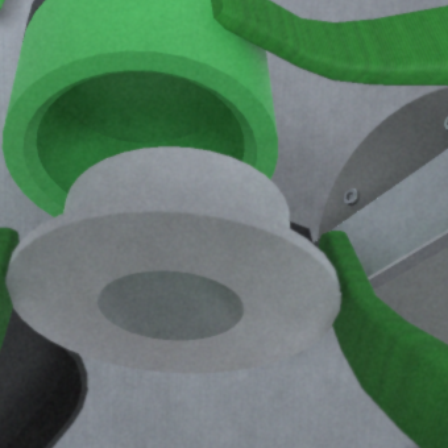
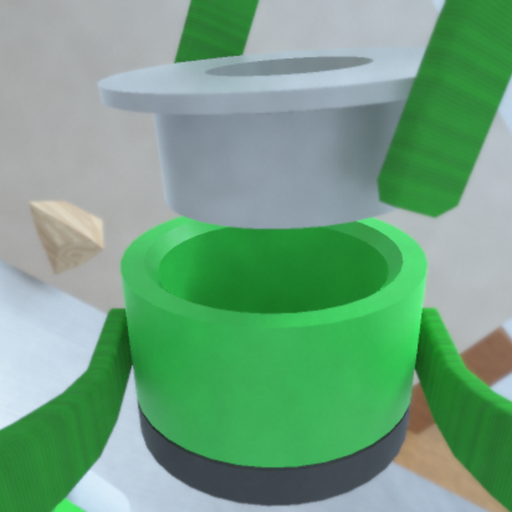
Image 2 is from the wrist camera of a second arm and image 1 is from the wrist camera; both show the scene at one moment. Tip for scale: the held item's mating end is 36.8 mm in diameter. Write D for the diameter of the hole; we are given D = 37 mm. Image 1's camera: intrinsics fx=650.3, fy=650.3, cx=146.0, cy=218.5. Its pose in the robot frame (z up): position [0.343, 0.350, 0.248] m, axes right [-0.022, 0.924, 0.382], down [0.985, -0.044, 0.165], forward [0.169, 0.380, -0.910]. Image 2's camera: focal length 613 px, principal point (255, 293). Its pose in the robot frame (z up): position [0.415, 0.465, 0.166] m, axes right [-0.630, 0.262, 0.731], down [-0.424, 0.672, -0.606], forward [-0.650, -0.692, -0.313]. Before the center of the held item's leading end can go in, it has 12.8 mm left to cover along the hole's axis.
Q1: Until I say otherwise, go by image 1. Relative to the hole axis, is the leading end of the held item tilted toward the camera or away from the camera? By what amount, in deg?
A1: toward, 2 degrees

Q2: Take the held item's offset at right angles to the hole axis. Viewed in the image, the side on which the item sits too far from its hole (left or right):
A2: Right

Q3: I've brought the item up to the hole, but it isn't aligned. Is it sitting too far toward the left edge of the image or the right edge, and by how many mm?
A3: The right edge, 6.4 mm

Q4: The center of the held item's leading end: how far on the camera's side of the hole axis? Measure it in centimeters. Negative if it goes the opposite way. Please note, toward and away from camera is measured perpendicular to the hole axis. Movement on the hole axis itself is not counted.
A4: -0.06

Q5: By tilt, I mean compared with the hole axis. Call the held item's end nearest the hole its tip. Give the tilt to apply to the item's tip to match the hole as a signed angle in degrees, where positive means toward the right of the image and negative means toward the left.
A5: -3°
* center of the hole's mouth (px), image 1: (140, 161)
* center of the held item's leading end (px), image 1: (175, 221)
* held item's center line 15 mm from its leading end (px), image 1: (170, 301)
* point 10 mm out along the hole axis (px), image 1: (138, 205)
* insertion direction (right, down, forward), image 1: [0.03, -0.80, 0.60]
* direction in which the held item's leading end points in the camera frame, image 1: [0.08, -0.81, 0.58]
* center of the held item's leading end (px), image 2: (293, 185)
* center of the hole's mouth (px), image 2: (272, 252)
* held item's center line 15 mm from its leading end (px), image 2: (288, 75)
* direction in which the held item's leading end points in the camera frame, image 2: [0.07, 0.90, 0.43]
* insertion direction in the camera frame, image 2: [0.02, 0.89, 0.46]
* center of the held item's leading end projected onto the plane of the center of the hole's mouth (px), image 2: (292, 266)
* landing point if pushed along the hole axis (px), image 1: (175, 164)

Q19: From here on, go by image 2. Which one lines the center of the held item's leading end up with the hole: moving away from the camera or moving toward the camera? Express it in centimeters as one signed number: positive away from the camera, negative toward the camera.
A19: 0.55

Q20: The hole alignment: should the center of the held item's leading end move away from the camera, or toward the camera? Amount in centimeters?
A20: away, 0.55 cm
